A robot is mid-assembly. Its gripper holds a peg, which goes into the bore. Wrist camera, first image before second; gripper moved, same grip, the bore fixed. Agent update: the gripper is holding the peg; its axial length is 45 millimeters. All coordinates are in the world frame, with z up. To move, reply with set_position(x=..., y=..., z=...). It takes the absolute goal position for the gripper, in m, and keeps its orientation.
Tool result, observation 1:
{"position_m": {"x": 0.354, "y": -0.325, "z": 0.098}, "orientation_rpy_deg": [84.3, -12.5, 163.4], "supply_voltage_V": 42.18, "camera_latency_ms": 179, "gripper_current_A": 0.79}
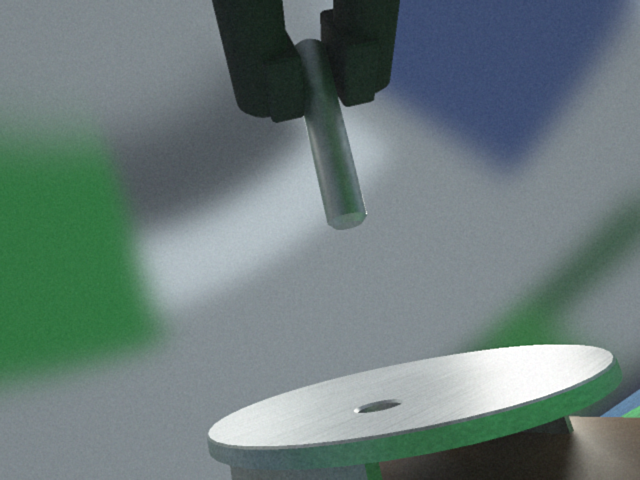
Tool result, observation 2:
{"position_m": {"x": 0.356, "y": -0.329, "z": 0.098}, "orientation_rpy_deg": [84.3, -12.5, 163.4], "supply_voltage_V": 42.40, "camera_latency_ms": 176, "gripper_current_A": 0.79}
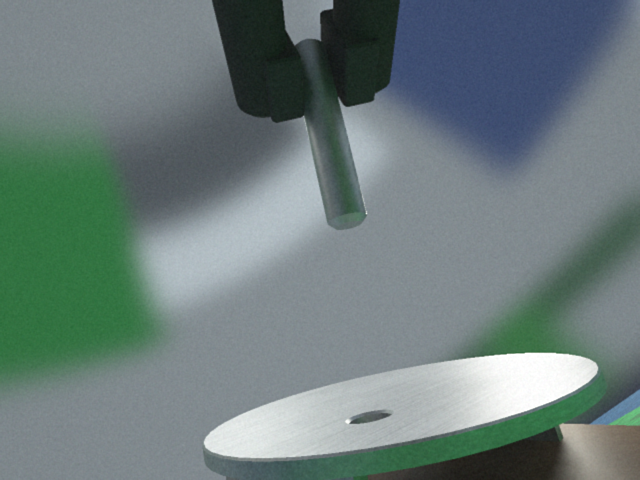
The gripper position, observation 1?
{"x": 0.354, "y": -0.325, "z": 0.098}

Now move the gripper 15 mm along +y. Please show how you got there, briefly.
Now at {"x": 0.356, "y": -0.329, "z": 0.098}
Move by {"x": 0.000, "y": 0.015, "z": 0.000}
x: 0.356 + 0.000 = 0.356
y: -0.329 + 0.015 = -0.314
z: 0.098 + 0.000 = 0.098
=> set_position(x=0.356, y=-0.314, z=0.098)
